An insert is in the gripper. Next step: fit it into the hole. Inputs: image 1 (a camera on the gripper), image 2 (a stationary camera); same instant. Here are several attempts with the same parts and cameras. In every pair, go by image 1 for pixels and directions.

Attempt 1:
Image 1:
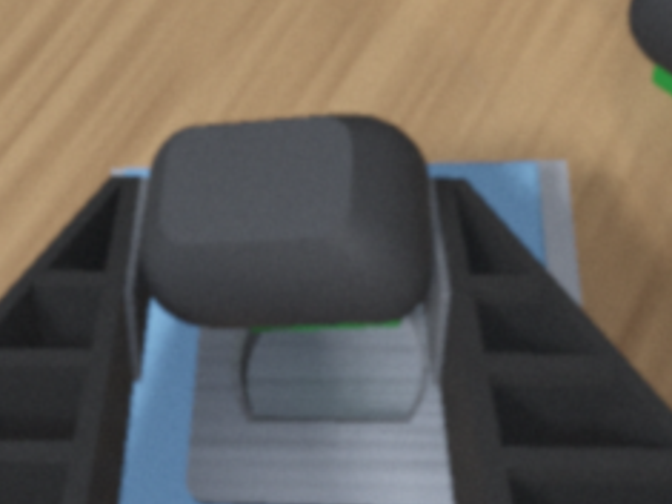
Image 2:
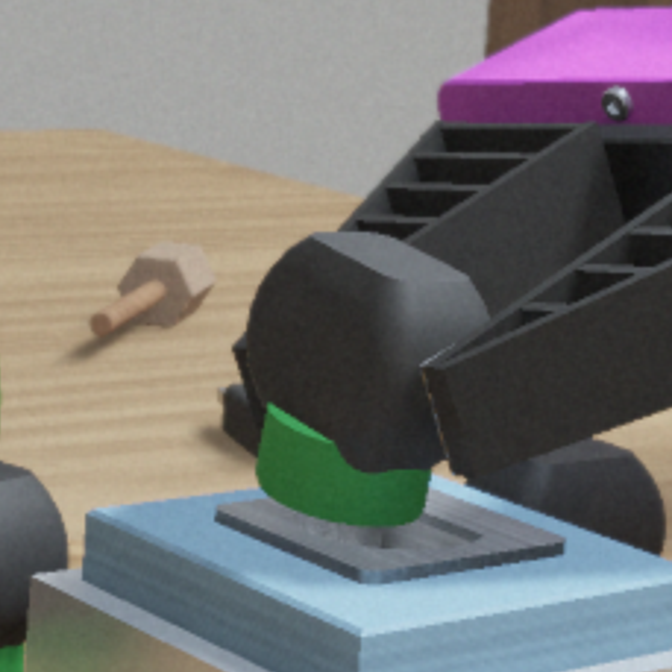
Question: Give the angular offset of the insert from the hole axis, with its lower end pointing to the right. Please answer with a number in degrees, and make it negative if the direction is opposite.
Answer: 9
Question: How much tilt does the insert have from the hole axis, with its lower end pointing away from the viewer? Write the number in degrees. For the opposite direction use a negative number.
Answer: 0

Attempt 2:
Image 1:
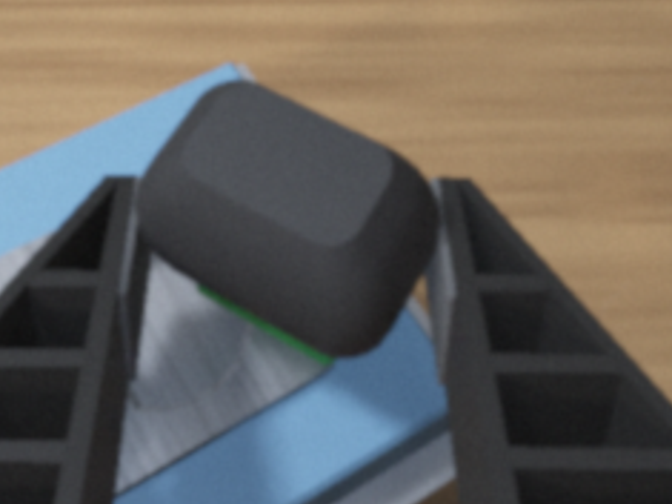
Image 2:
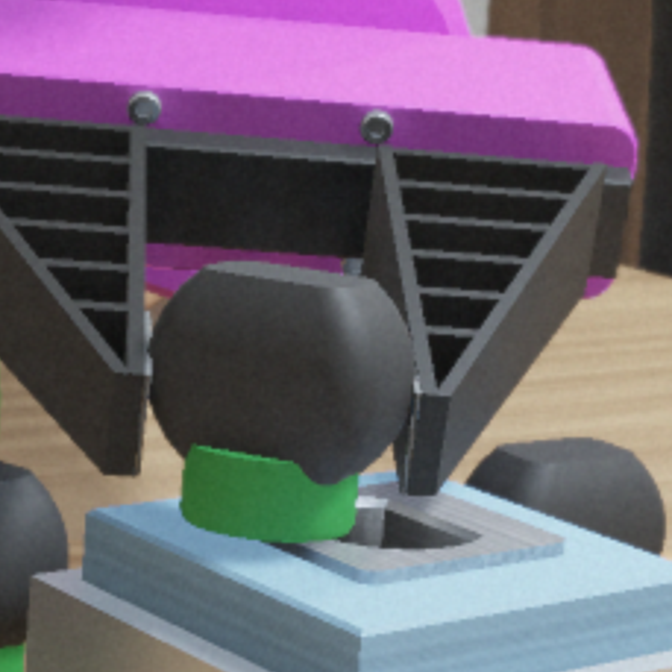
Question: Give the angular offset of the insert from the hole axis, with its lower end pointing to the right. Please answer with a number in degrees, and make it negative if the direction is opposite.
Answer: 2
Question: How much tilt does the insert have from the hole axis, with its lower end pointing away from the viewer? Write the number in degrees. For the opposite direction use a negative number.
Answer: 2
